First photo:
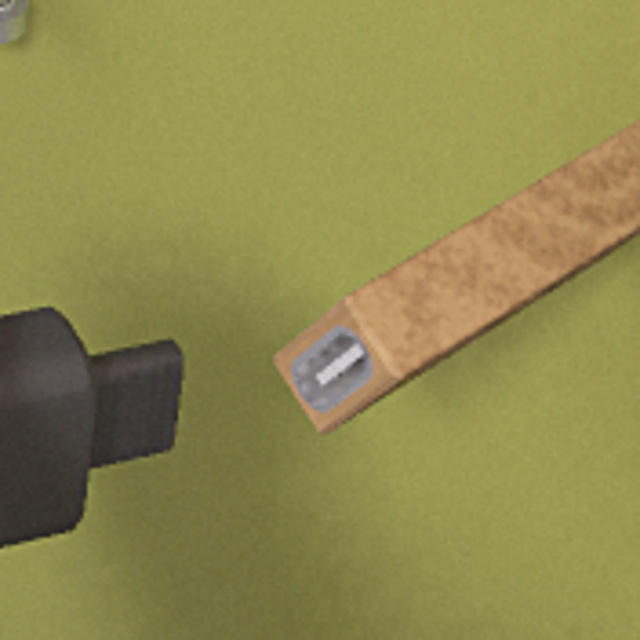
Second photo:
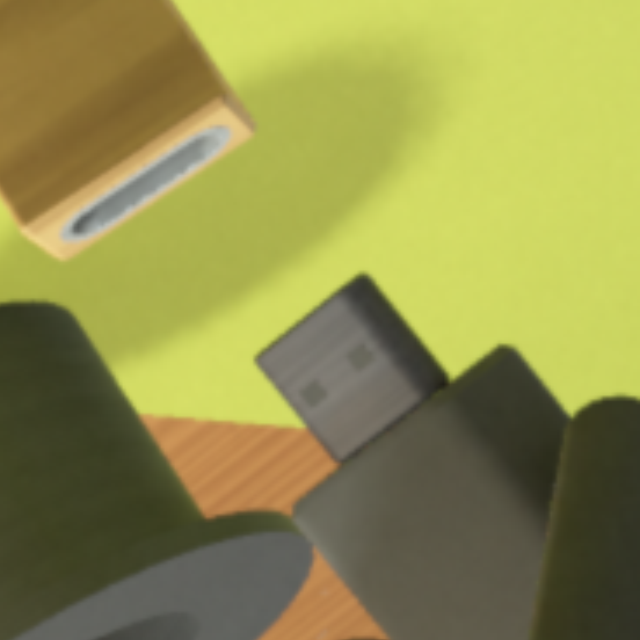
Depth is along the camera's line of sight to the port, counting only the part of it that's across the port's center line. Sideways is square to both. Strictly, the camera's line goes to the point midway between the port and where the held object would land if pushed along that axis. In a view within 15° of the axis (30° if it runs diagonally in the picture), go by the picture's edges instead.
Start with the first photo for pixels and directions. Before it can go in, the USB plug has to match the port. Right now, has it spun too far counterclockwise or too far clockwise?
counterclockwise

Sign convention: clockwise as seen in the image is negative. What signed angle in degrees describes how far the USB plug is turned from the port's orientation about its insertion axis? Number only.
34

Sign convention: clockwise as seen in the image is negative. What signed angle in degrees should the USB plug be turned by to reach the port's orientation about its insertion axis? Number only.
-34

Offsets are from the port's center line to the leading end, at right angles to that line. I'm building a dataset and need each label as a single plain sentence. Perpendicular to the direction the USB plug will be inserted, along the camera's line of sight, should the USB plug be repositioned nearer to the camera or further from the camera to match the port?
It should be repositioned nearer to the camera.

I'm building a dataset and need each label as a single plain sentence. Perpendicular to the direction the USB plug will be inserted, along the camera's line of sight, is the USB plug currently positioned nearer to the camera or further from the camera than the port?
It is positioned further from the camera.

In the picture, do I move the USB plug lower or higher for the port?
Move it lower in the picture.

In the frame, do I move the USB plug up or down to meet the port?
down

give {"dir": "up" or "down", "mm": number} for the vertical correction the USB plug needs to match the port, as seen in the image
{"dir": "down", "mm": 3.7}

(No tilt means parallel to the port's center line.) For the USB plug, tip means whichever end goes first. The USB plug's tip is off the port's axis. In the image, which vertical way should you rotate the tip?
Up

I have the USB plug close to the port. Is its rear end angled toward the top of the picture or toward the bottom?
Top

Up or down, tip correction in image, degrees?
Up 17°

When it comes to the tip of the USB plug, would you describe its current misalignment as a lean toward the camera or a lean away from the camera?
Toward

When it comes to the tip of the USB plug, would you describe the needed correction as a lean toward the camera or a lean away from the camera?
Away
